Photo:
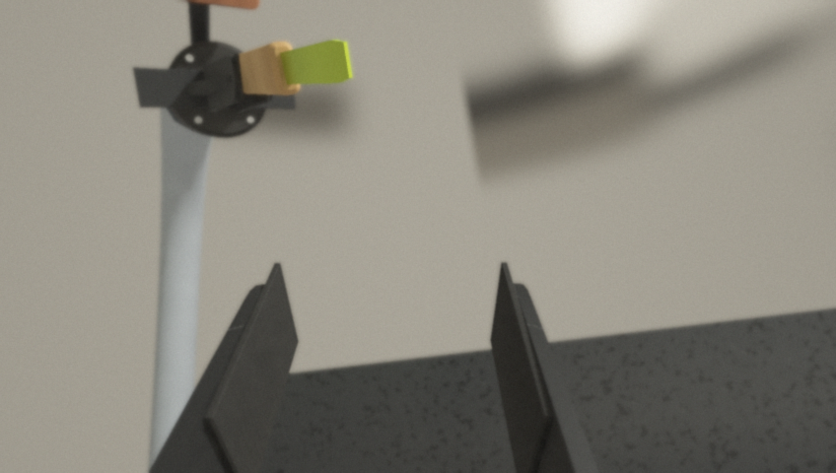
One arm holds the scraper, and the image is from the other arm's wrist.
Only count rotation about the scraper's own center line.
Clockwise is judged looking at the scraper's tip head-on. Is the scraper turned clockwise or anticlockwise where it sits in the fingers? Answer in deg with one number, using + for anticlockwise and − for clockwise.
9
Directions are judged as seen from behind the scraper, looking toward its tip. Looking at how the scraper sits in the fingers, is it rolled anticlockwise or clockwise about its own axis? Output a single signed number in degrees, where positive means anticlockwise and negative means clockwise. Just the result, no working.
-9
